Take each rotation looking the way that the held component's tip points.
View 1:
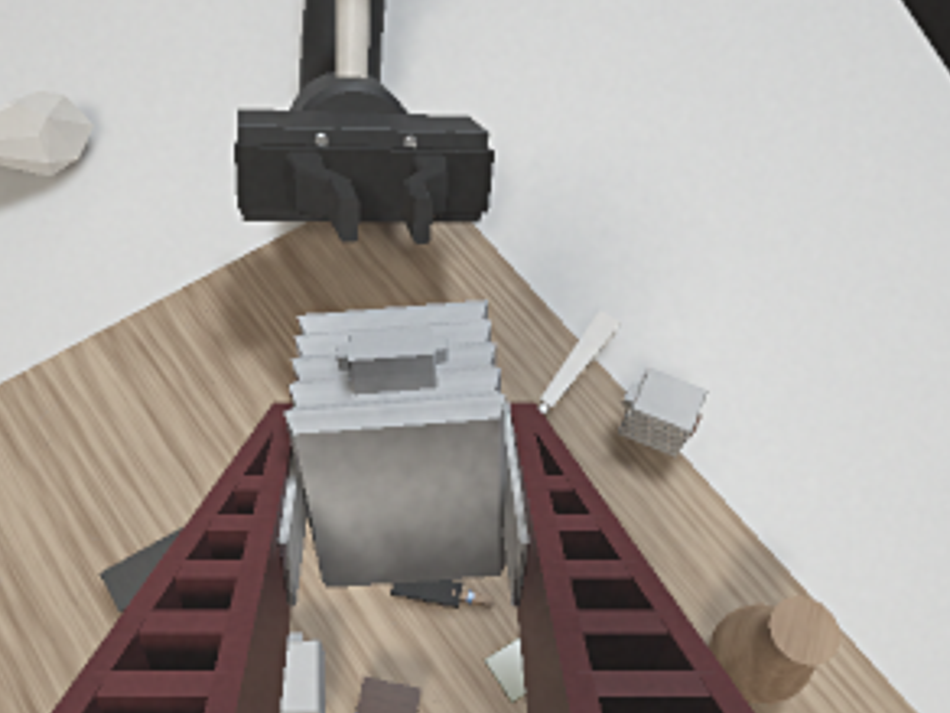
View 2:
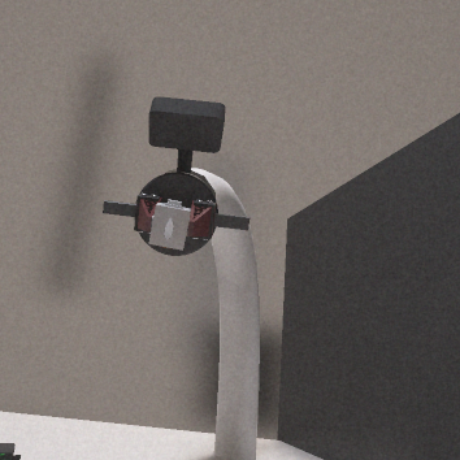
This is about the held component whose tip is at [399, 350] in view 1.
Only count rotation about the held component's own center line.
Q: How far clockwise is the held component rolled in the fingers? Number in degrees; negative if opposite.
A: -4.4
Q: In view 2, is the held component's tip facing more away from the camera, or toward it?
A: toward
